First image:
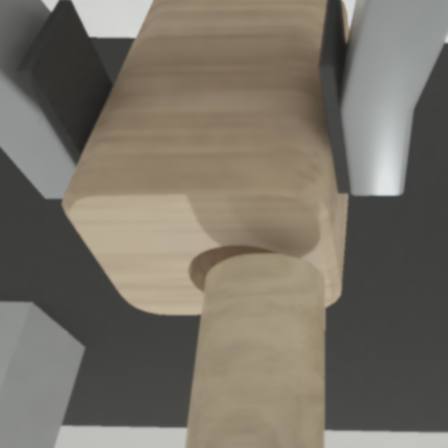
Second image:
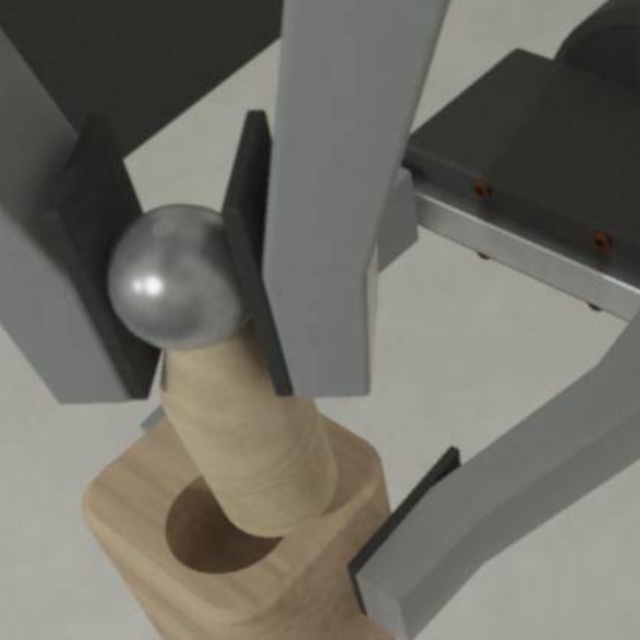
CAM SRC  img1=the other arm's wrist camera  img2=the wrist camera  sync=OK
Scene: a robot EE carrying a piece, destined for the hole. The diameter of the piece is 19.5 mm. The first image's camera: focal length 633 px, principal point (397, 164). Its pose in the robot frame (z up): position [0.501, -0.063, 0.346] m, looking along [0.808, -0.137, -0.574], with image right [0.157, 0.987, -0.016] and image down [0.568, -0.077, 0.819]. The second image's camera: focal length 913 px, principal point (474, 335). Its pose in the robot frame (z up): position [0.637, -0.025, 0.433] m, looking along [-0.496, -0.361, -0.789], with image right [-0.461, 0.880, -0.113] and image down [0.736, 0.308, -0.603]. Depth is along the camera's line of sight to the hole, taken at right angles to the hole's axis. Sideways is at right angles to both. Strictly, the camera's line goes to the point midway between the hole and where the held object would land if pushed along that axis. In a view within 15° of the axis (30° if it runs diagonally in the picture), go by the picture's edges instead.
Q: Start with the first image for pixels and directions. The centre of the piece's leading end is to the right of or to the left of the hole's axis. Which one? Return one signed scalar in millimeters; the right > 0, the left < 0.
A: 3.1

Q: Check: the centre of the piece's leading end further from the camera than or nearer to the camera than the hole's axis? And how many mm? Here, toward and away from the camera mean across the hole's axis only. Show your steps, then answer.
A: The first image: leading end at (266, 279), hole at (248, 278)
The second image: leading end at (279, 483), hole at (229, 516)
Let g be the gap along the axis, d the offset away from the first image's camera, and s the offset to the right in the first image
s ≈ 3.1 mm
In the first image it looks -0.3 mm out along the axis: 0.86 g + 0.51 d - 0.01 s = -0.3
In the second image it looks 9.4 mm across the axis (right is positive): -0.99 d + 0.16 s = 9.4
Solving: g = 5.0 mm, d = -9.0 mm
Answer: nearer, 9.0 mm

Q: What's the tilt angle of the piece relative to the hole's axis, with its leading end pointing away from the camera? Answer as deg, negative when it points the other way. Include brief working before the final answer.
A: Leading end at (266, 279)
20 mm back along its center line: (258, 402)
If it were straight, that would be at (247, 397)
The difference has a component of 3.8 px further from the camera
At about 2.62 px/mm, that's 3.8 / 2.62 = 1.5 mm
Its rear end leans asin(1.5 / 20) = 4° that way, so its leading end points nearer to the camera
Answer: -4

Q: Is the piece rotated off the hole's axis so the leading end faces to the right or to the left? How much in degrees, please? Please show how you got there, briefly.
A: Leading end at (266, 279)
20 mm back along its center line: (258, 402)
If it were straight, that would be at (247, 397)
The difference has a component of 12.6 px to the right
At about 6.88 px/mm, that's 12.6 / 6.88 = 1.8 mm
Its rear end leans asin(1.8 / 20) = 5° that way, so its leading end points to the left
Answer: left, 5 degrees

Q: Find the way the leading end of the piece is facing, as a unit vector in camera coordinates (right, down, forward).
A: [-0.07, -0.80, 0.59]

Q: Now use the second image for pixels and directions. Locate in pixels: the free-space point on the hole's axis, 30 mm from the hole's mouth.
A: (181, 406)

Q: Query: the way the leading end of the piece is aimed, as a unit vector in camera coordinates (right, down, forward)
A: [0.03, 0.58, 0.81]

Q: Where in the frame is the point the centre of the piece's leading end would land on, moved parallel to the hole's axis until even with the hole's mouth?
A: (284, 499)

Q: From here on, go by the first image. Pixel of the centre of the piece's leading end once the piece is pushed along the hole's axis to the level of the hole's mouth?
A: (270, 254)
